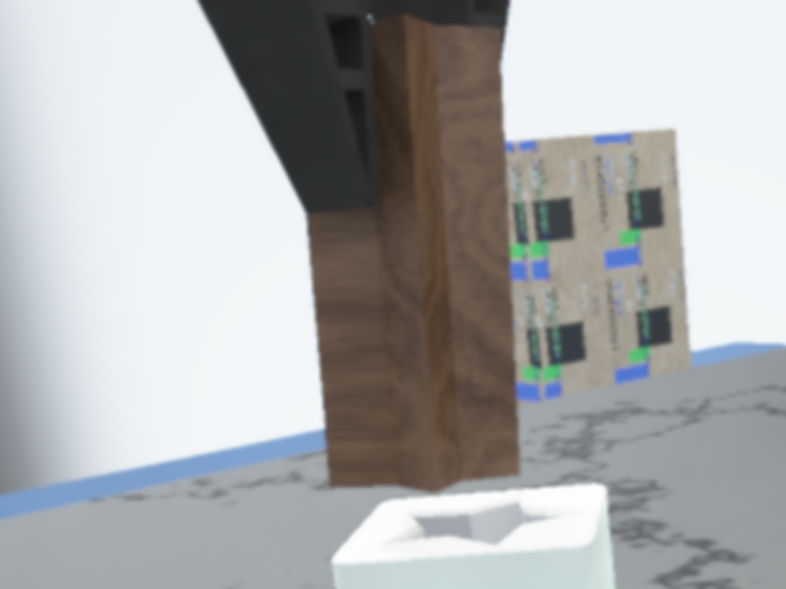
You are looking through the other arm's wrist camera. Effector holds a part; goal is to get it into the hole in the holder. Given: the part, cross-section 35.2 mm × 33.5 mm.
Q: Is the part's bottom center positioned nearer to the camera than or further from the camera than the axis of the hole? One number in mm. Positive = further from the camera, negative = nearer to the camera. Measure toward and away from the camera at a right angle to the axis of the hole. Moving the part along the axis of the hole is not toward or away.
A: 2
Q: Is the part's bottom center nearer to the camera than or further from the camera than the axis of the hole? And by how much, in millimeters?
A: Further, 2 mm
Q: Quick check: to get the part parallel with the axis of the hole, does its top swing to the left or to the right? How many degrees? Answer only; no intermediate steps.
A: Left, 4°
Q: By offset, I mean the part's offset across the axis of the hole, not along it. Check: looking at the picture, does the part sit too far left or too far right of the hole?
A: Too far left
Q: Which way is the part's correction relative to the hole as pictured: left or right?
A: Right
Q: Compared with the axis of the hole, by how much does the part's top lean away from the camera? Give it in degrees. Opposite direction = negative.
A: 2
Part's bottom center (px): (422, 477)
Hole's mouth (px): (477, 520)
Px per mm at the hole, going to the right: 5.3
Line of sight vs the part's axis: 81°
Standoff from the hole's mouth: 9 mm
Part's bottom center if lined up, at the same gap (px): (471, 473)
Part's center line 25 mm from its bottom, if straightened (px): (403, 341)
